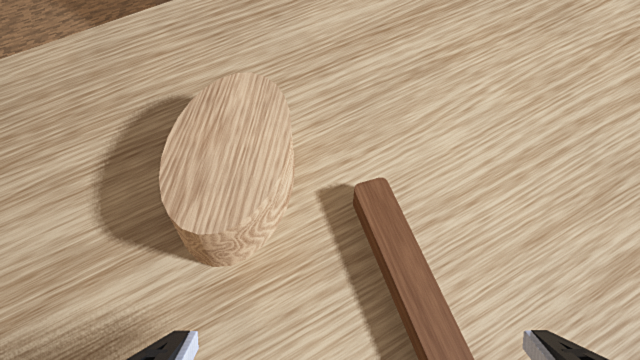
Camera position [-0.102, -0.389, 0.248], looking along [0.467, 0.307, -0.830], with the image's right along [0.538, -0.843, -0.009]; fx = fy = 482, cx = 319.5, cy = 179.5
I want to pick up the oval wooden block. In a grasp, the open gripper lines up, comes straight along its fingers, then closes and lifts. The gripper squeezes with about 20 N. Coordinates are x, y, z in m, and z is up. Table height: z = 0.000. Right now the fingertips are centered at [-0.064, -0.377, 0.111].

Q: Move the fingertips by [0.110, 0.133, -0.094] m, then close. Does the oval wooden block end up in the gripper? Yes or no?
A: Yes

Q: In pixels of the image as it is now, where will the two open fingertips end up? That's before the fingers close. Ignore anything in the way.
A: [183, 118] and [327, 117]

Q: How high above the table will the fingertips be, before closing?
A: 0.017 m

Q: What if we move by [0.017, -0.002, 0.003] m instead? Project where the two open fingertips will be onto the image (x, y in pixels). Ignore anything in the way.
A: [240, 291] and [554, 291]

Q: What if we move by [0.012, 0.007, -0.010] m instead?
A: [213, 302] and [503, 301]

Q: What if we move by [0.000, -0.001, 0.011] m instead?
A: [191, 329] and [540, 328]

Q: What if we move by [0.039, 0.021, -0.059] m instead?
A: [249, 274] and [458, 274]

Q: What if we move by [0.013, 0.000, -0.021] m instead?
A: [237, 324] and [514, 323]
